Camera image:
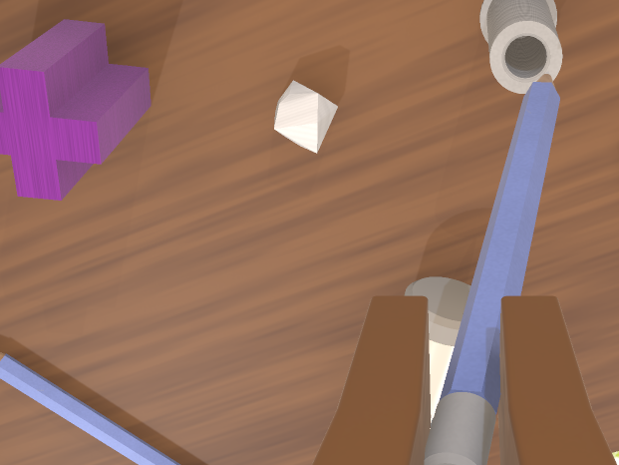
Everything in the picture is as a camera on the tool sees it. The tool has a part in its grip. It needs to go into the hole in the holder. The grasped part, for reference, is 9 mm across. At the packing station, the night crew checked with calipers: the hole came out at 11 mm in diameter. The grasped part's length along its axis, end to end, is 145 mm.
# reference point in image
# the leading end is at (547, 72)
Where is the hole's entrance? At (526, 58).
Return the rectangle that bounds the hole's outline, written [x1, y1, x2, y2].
[505, 36, 547, 79]

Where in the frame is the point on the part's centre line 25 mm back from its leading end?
(538, 113)

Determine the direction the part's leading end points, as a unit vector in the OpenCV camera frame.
[0.16, -0.61, 0.78]

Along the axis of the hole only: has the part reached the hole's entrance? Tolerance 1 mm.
no

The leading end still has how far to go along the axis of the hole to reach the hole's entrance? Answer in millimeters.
5.2 mm

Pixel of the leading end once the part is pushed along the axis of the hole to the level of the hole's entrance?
(546, 66)

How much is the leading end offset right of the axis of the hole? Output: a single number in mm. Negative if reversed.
4.6

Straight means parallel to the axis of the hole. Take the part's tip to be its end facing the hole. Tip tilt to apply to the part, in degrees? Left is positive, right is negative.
+10°

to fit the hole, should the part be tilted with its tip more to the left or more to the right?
left

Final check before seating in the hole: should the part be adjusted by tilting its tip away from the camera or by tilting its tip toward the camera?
It should be adjusted by tilting its tip 3° away from the camera.

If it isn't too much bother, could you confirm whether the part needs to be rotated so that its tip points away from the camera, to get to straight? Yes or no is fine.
Yes

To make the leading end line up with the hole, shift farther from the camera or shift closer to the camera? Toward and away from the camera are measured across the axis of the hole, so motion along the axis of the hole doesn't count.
closer

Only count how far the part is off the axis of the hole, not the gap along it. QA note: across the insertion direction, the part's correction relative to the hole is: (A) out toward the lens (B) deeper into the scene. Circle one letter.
A
